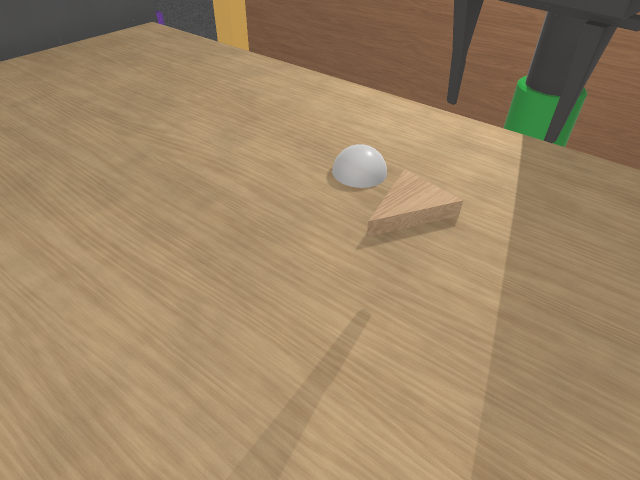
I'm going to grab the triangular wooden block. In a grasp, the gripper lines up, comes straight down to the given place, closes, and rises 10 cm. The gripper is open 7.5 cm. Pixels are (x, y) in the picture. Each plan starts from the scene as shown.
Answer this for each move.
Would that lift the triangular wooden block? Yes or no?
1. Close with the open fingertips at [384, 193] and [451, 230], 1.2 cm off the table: Yes
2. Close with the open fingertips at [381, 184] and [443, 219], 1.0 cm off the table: Yes
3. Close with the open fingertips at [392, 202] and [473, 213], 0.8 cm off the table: No
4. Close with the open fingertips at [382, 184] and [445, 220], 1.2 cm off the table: Yes
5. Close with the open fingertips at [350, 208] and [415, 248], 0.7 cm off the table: Yes
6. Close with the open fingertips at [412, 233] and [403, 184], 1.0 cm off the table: No
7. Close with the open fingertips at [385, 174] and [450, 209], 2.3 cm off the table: No
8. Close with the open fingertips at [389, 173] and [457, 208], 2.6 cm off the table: No
